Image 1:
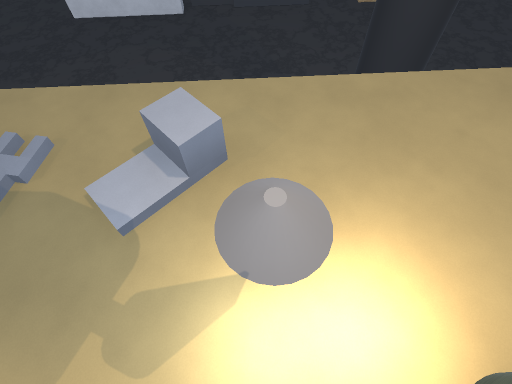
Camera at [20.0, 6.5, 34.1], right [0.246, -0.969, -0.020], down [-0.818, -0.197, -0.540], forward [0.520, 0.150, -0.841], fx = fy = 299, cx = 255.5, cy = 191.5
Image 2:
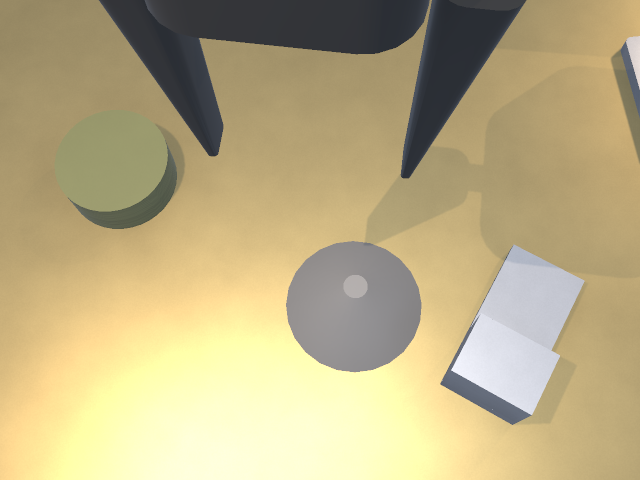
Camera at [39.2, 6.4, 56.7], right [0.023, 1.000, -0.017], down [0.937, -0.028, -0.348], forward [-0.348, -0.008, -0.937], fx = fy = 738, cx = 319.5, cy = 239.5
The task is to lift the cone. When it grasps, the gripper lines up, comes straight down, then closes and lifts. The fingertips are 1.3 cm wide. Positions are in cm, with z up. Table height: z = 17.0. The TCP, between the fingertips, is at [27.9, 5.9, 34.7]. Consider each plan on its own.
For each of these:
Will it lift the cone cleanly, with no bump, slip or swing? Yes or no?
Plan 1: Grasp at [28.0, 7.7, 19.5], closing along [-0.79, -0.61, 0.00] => No
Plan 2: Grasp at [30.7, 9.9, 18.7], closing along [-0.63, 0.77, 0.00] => No
